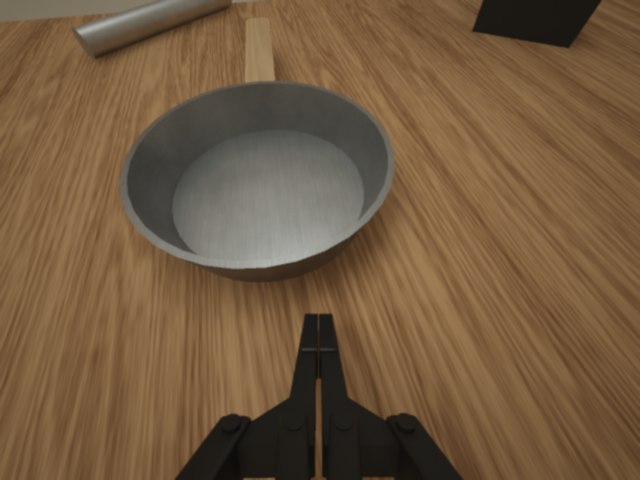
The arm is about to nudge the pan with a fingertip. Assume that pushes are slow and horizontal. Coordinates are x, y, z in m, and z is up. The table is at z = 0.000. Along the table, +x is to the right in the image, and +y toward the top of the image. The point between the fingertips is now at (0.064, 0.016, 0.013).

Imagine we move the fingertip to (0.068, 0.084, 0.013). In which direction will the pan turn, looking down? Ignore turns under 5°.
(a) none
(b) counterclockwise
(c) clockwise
b
